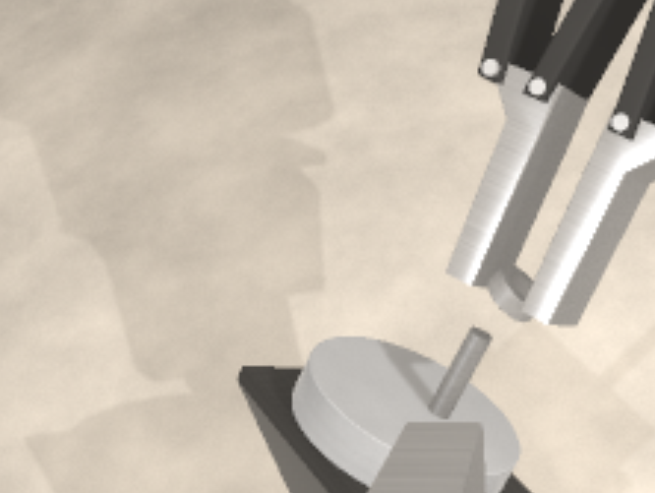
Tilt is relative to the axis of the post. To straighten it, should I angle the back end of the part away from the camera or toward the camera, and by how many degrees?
Away from the camera, 7 degrees
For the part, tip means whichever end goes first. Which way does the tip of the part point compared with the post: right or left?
Left
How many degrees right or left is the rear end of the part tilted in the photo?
16° right.
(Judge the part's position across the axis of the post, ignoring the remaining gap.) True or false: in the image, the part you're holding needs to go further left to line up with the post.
True
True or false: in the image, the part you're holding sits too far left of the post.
False
